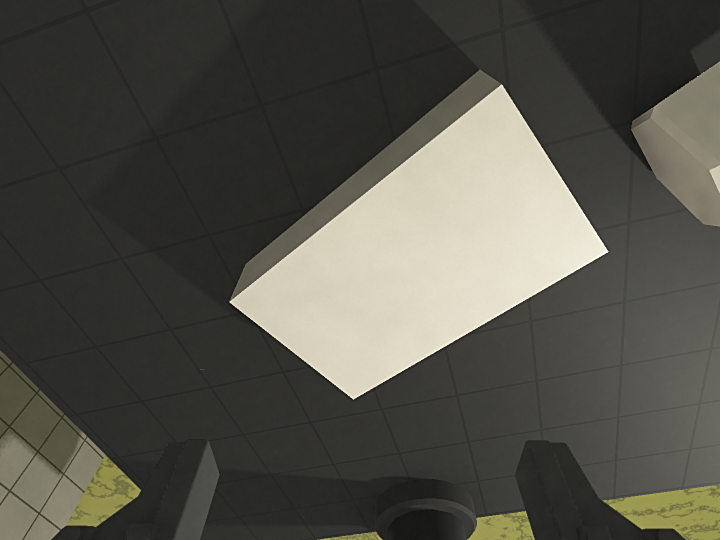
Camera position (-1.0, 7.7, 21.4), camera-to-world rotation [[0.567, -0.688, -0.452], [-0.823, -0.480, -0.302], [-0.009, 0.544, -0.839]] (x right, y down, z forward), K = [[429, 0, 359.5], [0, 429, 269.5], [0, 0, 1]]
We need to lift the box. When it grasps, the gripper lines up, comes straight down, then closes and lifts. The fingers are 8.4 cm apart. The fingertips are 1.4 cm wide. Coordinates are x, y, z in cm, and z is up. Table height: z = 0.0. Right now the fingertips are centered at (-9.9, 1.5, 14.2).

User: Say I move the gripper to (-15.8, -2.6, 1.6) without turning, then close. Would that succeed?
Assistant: No.

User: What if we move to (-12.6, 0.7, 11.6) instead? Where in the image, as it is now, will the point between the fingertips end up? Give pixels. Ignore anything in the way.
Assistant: (340, 435)

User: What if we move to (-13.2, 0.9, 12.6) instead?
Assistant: (325, 465)

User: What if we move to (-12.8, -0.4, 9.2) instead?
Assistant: (362, 397)

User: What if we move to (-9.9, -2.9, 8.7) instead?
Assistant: (452, 373)

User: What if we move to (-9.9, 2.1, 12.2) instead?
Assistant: (349, 391)

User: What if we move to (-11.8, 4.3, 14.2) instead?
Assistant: (242, 456)

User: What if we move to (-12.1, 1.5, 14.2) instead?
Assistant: (322, 494)
